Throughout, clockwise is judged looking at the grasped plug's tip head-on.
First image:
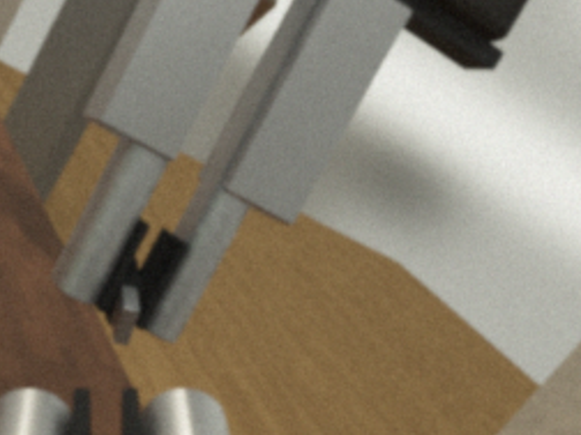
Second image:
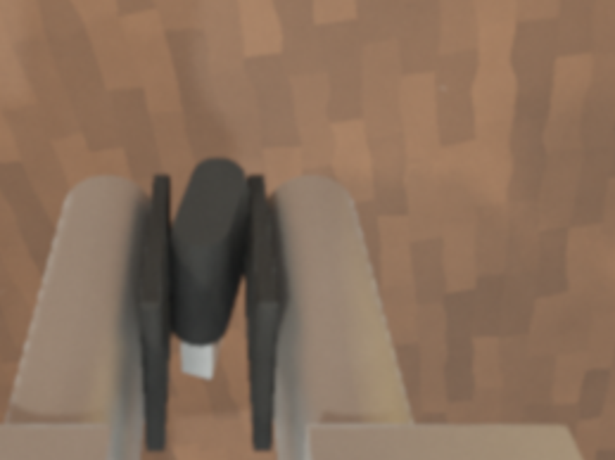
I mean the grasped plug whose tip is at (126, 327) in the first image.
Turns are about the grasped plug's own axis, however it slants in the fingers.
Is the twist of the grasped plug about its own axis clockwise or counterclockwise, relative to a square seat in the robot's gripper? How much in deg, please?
Counterclockwise, 16 deg
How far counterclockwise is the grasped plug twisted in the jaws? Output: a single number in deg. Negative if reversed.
16
